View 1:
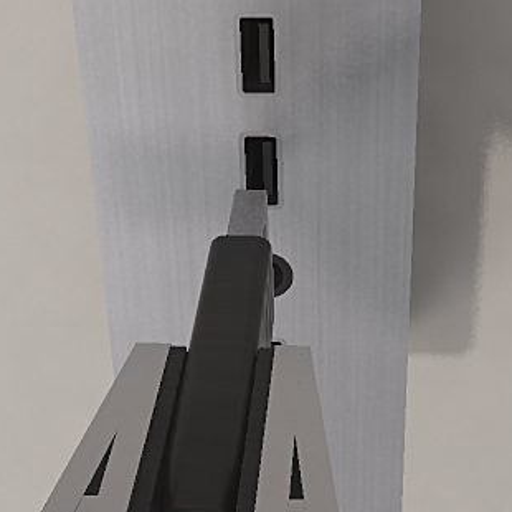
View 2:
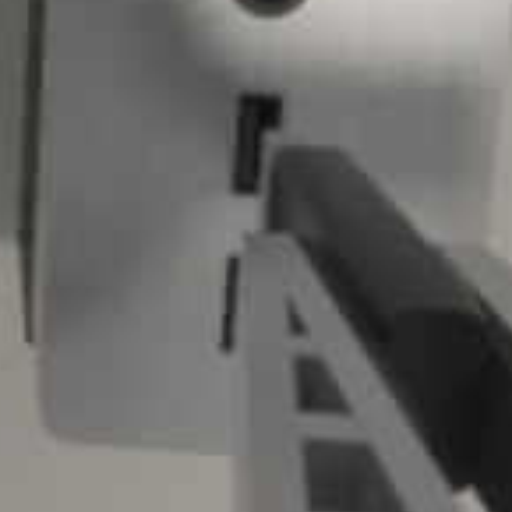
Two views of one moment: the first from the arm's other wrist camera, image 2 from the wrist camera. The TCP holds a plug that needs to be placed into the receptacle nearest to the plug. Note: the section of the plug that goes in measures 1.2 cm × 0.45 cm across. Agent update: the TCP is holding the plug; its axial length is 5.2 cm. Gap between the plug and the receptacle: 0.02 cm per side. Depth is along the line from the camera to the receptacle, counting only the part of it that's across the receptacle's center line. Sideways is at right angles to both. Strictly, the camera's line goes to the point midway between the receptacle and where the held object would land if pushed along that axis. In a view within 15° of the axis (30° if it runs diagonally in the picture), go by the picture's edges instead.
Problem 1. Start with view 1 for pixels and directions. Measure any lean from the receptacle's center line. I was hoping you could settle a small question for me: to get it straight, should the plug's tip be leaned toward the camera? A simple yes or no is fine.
No
